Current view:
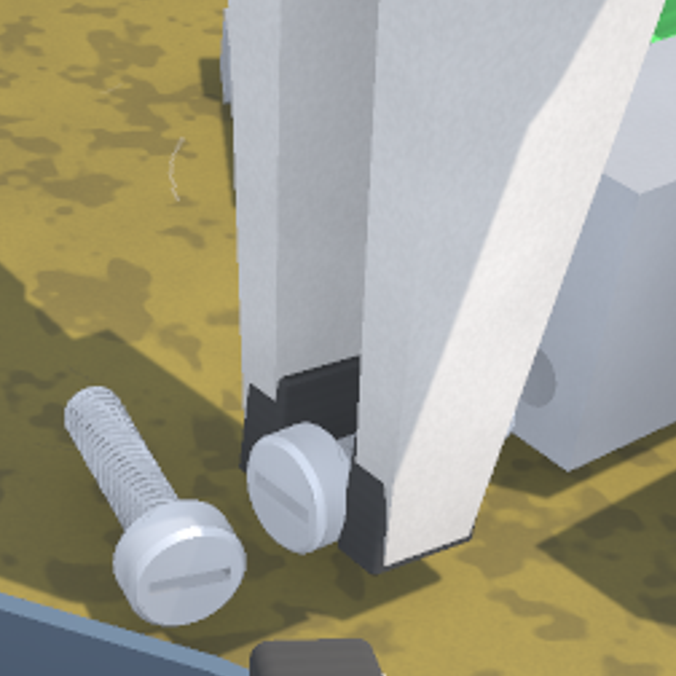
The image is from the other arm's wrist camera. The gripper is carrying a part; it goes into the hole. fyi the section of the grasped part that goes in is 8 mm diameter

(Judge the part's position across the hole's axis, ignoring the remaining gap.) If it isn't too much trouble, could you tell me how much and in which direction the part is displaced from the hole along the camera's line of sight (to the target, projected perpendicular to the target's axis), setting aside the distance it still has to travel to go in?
2 mm away from the camera

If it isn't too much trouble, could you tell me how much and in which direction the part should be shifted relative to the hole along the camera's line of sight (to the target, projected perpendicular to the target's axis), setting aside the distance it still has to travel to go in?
2 mm toward the camera
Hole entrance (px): [531, 375]
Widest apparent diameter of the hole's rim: 65 px
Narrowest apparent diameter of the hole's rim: 44 px
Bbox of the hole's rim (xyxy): [508, 344, 555, 406]
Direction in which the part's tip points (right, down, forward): [0.79, -0.37, 0.49]
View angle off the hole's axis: 48°

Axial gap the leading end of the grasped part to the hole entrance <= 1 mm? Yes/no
No
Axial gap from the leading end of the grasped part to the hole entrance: 7 mm
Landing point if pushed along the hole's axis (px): [530, 394]
